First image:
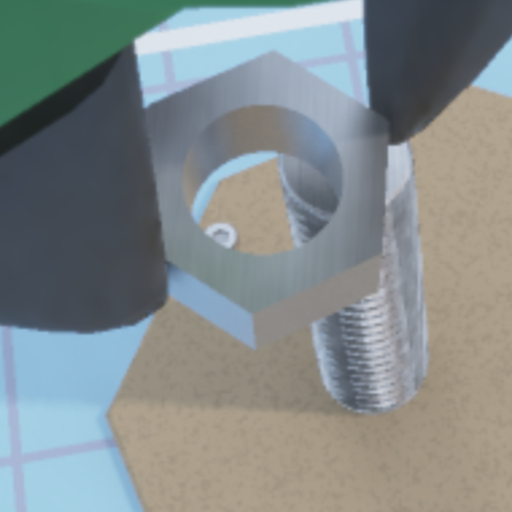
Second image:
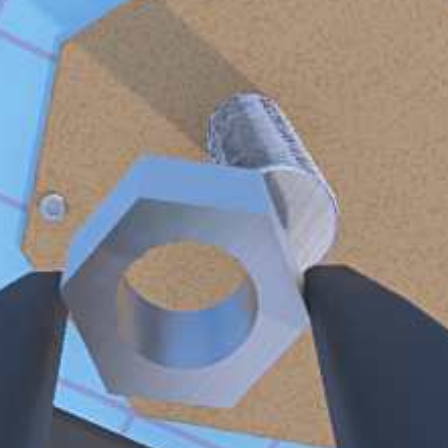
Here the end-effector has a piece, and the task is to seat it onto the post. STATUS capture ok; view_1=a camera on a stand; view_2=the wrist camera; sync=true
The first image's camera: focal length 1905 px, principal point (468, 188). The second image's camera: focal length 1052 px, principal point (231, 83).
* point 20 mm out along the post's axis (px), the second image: (299, 272)
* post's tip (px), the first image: (345, 157)
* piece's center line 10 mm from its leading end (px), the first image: (264, 190)
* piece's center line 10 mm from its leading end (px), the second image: (186, 291)
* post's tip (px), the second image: (280, 223)
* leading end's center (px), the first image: (266, 222)
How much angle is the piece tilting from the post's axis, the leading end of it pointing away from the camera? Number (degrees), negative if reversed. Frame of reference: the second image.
-8.7
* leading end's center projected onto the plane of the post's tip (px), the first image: (269, 234)
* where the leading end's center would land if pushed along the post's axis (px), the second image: (185, 246)
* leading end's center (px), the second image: (185, 253)
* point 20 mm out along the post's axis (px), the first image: (332, 64)
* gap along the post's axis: 3.1 mm
